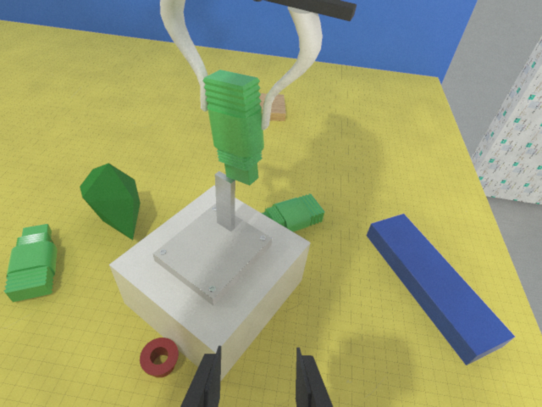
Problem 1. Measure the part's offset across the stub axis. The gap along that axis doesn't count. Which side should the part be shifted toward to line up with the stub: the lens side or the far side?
the far side

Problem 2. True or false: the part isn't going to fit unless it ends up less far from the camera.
False

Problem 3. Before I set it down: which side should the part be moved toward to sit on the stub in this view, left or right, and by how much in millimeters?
Left, 12.9 millimeters

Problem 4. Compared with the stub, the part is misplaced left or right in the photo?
Right

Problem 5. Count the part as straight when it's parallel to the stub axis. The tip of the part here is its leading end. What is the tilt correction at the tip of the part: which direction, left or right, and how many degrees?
Left, 7°

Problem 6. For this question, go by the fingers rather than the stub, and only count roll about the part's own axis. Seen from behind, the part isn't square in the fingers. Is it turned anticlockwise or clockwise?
clockwise

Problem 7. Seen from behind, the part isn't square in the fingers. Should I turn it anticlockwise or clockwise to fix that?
anticlockwise

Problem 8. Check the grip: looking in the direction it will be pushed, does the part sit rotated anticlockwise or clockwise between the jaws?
It sits rotated clockwise between the jaws.

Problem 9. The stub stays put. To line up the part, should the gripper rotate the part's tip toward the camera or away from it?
Rotate the tip 6° away from the camera.

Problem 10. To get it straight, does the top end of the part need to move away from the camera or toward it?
Toward

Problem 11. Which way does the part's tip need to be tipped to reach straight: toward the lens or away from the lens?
Away from the lens, by 6°.
